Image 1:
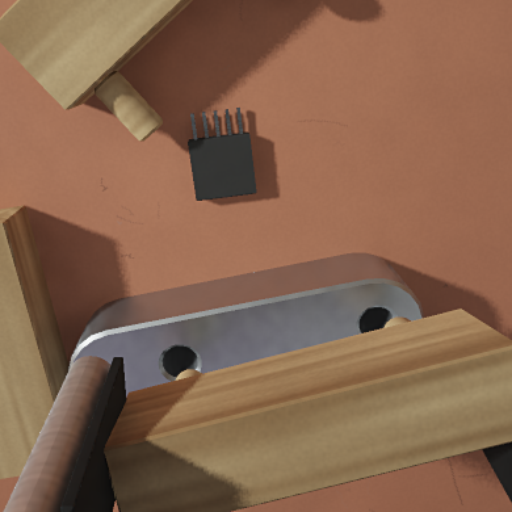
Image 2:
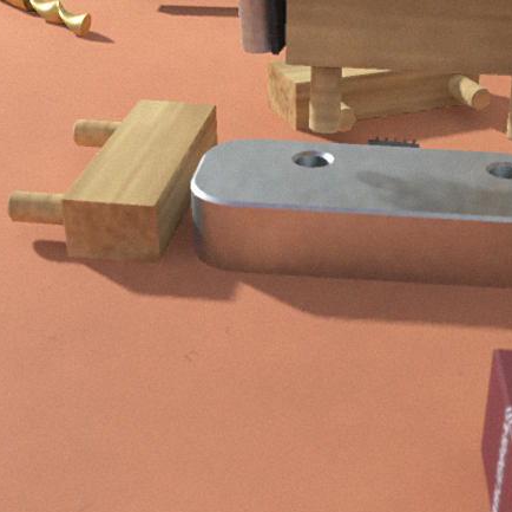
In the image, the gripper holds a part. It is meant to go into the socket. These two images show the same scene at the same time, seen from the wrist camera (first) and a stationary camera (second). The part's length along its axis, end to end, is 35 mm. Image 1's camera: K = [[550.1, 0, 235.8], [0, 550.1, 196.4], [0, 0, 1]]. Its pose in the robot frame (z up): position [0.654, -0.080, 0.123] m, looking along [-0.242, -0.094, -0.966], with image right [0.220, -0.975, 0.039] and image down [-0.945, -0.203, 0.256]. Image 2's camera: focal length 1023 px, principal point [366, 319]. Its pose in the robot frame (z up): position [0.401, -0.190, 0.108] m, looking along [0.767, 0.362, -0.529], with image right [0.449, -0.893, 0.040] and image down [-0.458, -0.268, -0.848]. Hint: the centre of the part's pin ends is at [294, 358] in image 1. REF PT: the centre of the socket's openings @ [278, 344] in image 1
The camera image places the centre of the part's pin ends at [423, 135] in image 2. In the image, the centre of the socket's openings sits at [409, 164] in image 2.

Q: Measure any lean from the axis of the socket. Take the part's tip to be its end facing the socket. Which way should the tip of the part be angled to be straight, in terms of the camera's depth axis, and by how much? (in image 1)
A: Toward the camera, 12°
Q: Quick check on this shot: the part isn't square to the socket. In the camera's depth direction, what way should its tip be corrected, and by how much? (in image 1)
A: Toward the camera, 12°
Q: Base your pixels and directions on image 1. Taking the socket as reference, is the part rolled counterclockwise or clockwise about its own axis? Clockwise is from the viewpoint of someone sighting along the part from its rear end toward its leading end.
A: counterclockwise
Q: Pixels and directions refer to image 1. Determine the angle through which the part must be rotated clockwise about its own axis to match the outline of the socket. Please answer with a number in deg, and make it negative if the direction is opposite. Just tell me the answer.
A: 3
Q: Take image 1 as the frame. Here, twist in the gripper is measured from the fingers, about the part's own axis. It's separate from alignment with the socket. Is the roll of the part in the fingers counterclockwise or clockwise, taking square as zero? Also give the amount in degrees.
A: counterclockwise, 14°
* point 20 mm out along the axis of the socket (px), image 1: [291, 401]
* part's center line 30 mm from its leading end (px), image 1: [315, 427]
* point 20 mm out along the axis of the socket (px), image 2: [415, 77]
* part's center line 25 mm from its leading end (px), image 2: [431, 17]
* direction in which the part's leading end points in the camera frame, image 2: [-0.05, 0.94, 0.34]
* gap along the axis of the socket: 7.0 mm
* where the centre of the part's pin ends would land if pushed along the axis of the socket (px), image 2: [421, 164]
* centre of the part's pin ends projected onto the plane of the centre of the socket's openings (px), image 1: [290, 341]
